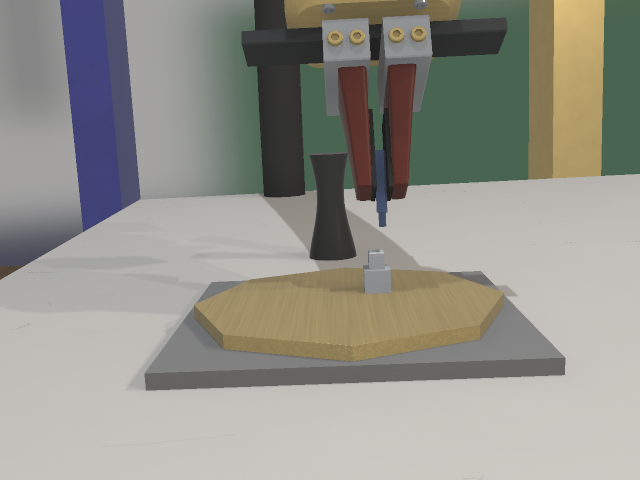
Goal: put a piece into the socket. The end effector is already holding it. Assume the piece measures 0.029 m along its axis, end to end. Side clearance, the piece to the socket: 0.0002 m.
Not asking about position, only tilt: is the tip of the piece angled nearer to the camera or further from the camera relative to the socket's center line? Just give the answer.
nearer

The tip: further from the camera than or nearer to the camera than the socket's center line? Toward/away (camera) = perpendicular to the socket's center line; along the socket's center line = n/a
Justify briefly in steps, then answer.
Tip at [382, 226], socket at [375, 250]
Gap along the axis ≈ 8.4 mm
Pushed straight in, it lands at [383, 248]
Its miss has a component of 2.0 px further from the camera
Scale that way ≈ 0.47 px/mm
Offset = 2.0 / 0.47 = 4.3 mm
Answer: further

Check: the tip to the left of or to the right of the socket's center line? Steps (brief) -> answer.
Tip at [382, 226], socket at [375, 250]
Gap along the axis ≈ 8.4 mm
Pushed straight in, it lands at [383, 248]
Its miss has a component of 7.5 px to the right
Scale that way ≈ 2.66 px/mm
Offset = 7.5 / 2.66 = 2.8 mm
Answer: right
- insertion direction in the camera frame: [0.05, 0.98, 0.17]
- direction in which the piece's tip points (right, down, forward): [0.03, 1.00, 0.00]
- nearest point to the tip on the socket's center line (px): [375, 228]
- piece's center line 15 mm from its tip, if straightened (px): [381, 187]
